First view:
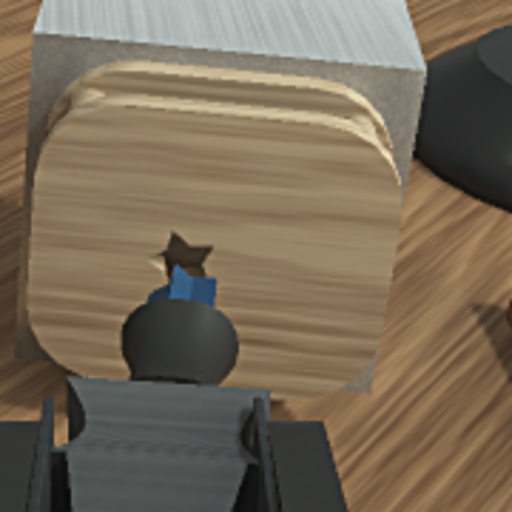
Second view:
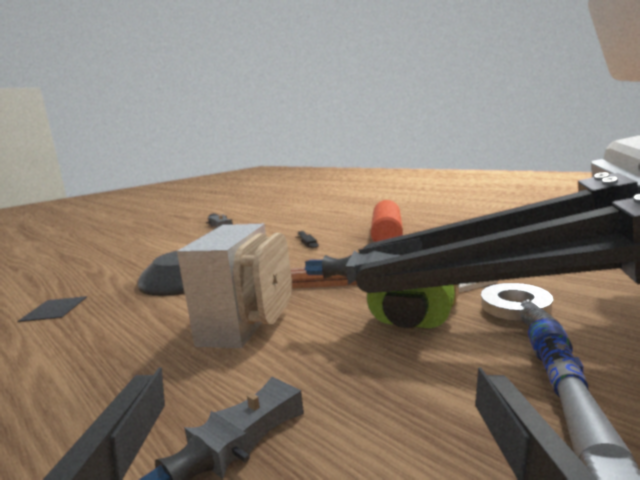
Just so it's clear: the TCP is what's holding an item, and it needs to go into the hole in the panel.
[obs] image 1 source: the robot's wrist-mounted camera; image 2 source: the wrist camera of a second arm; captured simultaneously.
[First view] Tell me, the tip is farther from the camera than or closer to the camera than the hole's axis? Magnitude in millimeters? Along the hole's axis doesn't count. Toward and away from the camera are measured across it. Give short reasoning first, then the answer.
The first view: tip at (186, 291), hole at (181, 262)
The second view: tip at (306, 266), hole at (275, 280)
Let g be the gap along the axis, d the offset away from the first view's camera, and s the offset to the right in the first view
s ≈ 0.8 mm
In the first view it looks 3.0 mm out along the axis: 0.54 g + 0.84 d = 3.0
In the second view it looks 14.7 mm out along the axis: 0.94 g + 0.14 d + 0.31 s = 14.7
Solving: g = 16.4 mm, d = -7.0 mm
Answer: closer, 7.0 mm
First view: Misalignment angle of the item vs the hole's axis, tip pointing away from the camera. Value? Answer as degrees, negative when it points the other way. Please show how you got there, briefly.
If it were straight, the item would be seen about 34° from end-on
It's seen about 34° from end-on
Its back end leans 34 - 34 = 0°
Answer: 0
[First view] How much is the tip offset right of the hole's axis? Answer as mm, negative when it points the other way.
0.8
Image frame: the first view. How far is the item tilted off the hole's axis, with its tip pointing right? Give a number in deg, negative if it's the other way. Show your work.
Tip at (186, 291)
30 mm back along its center line: (159, 486)
If it were straight, that would be at (177, 488)
The difference has a component of 18.8 px left
At about 11.59 px/mm, that's 18.8 / 11.59 = 1.6 mm
Its back end leans asin(1.6 / 30) = 3° that way, so its tip points right
Answer: 3
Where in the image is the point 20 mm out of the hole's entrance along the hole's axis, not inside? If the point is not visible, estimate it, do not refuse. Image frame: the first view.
(175, 365)
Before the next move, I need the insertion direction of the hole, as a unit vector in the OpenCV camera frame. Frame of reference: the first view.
[0.05, -0.37, 0.93]
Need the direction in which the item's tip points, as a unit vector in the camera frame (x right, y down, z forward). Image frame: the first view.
[0.10, -0.37, 0.93]
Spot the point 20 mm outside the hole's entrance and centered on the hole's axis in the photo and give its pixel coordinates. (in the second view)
(314, 280)
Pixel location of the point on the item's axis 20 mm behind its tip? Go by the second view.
(347, 267)
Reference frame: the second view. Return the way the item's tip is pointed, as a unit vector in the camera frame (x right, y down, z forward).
[-0.96, 0.01, 0.29]
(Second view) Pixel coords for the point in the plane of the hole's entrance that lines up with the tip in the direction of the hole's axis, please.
(273, 267)
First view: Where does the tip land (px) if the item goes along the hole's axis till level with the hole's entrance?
(190, 212)
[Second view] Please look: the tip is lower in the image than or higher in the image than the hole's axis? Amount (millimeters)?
higher, 6.6 mm
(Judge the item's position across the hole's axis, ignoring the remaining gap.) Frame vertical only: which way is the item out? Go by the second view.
Toward the top
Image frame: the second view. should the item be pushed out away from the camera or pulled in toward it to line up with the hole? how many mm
pushed out away from the camera, 1.9 mm
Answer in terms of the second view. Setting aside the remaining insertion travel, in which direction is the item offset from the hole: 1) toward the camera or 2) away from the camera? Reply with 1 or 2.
1
